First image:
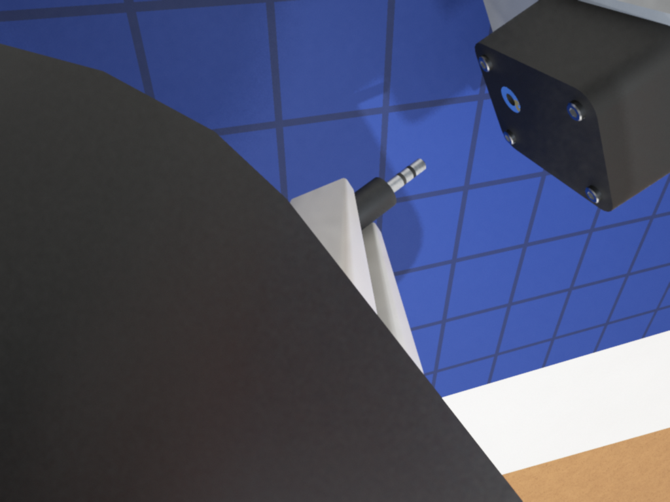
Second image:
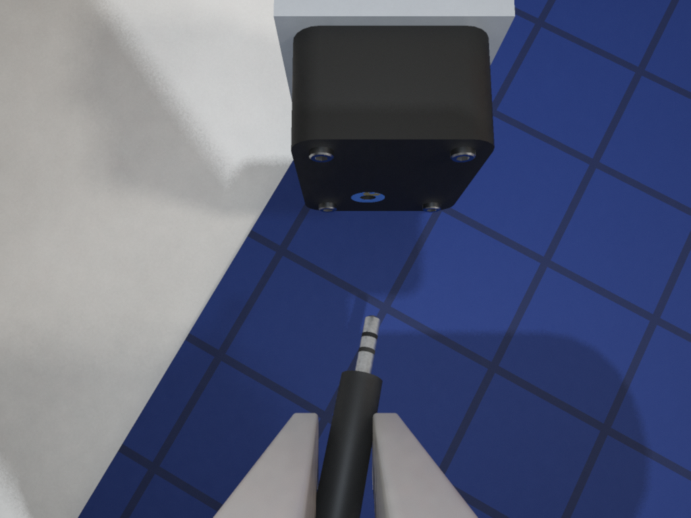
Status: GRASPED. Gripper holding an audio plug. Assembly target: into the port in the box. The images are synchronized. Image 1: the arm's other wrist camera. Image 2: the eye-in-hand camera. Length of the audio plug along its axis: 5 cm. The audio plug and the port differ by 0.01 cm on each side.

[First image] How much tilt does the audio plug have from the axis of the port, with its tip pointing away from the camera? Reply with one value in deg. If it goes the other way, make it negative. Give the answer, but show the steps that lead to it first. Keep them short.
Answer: If it were straight, the audio plug would be seen about 81° from end-on
It's seen about 59° from end-on
Its rear end leans 81 - 59 = 22° toward the camera, so its tip points away from the camera
Answer: 22
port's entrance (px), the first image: (510, 99)
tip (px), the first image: (422, 163)
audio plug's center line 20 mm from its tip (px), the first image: (367, 204)
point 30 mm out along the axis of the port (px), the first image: (414, 164)
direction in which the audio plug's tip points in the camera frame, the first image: [0.76, -0.58, 0.30]
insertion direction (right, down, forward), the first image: [0.83, -0.56, -0.07]
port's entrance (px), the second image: (367, 197)
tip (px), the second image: (373, 317)
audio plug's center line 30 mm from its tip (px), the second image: (347, 456)
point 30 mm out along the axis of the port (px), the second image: (368, 326)
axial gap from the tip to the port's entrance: 27.9 mm
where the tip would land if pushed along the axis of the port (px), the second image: (372, 197)
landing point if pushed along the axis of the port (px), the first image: (511, 102)
